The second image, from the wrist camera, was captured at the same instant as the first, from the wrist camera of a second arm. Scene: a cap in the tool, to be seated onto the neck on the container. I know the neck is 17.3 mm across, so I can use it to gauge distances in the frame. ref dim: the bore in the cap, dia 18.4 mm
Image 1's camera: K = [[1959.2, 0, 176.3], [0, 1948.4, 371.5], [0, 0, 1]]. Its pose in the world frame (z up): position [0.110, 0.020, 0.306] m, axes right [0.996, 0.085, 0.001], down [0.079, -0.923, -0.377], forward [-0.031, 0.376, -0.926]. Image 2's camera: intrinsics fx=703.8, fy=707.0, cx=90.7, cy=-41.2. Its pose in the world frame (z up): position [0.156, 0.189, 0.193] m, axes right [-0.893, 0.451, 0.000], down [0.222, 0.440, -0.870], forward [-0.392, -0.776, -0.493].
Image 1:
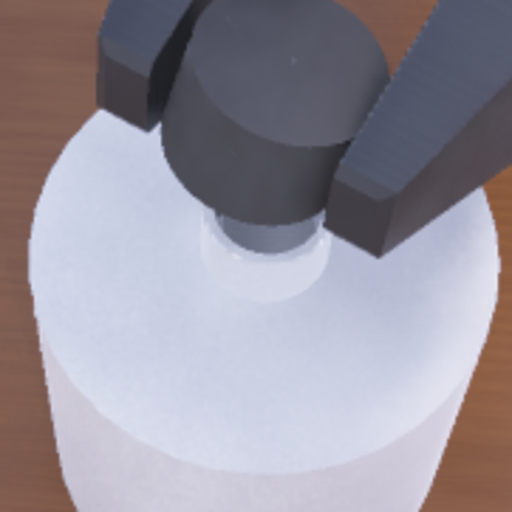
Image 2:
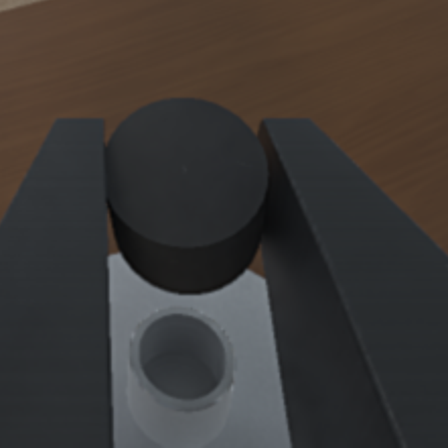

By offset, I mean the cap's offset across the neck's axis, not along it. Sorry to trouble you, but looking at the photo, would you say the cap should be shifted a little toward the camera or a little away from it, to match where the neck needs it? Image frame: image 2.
toward
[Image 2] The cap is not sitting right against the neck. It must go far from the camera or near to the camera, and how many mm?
Near to the camera, by 5.6 mm.
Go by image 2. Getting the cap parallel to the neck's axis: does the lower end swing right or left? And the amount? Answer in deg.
4 degrees left
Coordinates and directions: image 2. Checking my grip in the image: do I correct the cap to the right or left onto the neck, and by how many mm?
Right, 1.5 mm
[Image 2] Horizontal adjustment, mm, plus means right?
1.5 mm
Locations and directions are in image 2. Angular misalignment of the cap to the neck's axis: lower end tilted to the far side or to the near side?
far side
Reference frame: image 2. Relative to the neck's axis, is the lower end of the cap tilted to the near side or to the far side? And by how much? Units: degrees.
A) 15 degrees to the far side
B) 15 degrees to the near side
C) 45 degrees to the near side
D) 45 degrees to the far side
A
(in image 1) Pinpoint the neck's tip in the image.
(268, 204)
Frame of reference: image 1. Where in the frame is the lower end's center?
(254, 146)
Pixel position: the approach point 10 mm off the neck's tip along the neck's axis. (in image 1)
(272, 167)
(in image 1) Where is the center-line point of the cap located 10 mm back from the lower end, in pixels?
(277, 93)
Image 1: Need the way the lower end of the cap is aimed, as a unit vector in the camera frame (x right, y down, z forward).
[-0.22, 0.49, 0.84]
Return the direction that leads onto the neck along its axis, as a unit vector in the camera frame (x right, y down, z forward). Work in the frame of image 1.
[0.00, 0.38, 0.93]
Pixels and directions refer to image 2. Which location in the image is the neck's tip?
(182, 354)
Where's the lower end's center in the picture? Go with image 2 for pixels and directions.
(186, 219)
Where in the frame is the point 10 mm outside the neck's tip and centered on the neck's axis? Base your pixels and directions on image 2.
(186, 316)
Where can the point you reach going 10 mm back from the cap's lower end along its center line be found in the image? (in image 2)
(184, 186)
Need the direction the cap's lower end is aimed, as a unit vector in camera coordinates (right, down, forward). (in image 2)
[0.12, 0.72, 0.68]
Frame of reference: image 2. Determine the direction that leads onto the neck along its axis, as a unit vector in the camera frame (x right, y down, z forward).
[0.00, 0.87, 0.49]
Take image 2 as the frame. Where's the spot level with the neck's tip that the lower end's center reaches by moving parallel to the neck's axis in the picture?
(176, 320)
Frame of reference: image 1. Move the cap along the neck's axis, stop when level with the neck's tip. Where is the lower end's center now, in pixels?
(247, 240)
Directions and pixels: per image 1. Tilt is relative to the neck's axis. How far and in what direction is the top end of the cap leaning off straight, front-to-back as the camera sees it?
9° away from the camera
